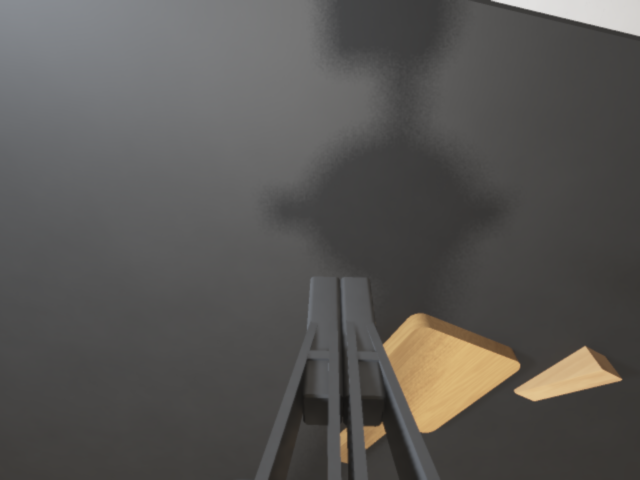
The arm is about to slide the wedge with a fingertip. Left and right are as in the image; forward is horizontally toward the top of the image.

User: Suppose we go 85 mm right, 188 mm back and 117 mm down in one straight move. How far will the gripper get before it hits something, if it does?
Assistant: About 192 mm
